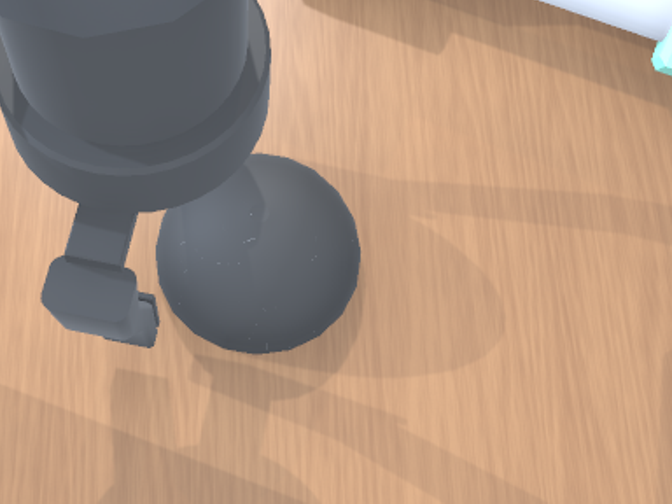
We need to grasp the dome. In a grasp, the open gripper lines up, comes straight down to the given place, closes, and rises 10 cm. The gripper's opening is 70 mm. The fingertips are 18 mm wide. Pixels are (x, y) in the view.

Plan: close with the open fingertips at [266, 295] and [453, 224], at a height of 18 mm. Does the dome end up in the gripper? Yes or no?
No
